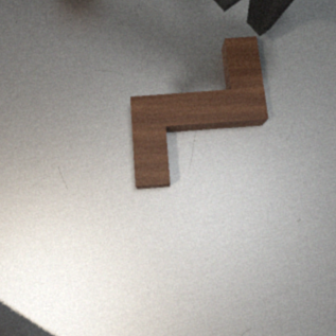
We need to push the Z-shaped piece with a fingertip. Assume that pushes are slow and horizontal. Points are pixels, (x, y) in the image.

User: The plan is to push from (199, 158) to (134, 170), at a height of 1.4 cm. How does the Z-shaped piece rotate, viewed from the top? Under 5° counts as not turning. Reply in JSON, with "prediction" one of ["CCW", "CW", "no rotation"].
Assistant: {"prediction": "CW"}
